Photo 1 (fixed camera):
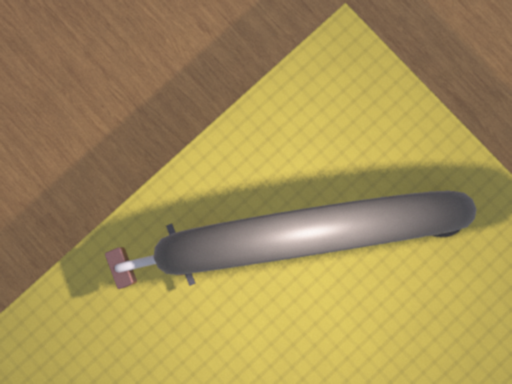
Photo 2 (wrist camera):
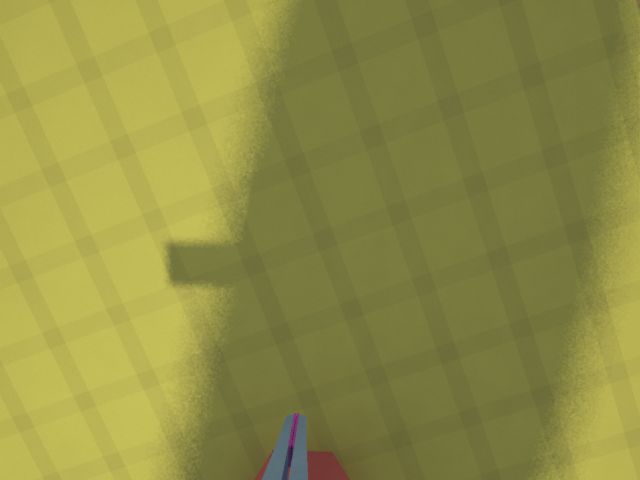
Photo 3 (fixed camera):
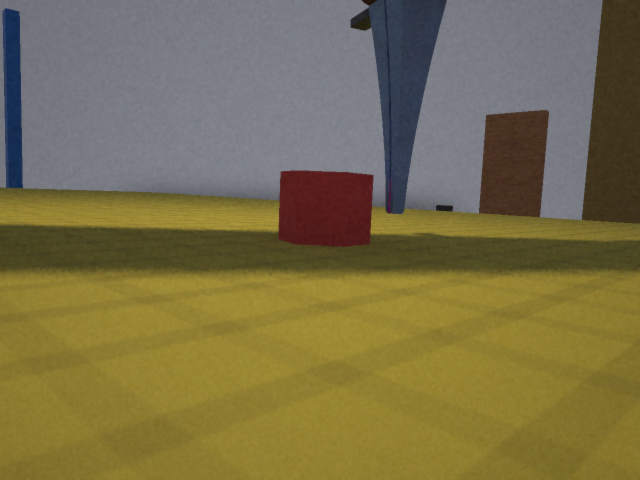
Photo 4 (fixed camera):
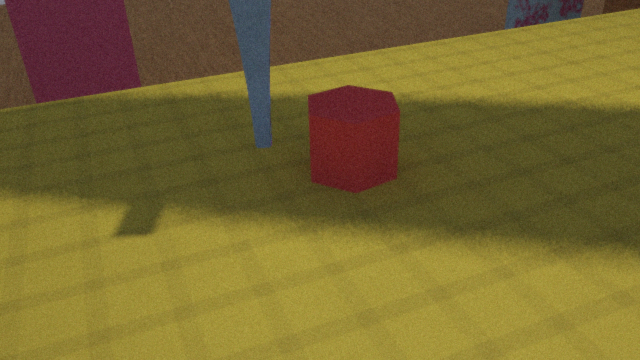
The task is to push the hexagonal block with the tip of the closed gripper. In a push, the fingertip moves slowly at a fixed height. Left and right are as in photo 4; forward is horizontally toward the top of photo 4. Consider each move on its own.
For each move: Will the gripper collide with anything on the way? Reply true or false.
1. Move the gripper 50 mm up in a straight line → false
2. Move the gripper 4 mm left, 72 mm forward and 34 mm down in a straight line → true
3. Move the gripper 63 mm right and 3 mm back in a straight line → true
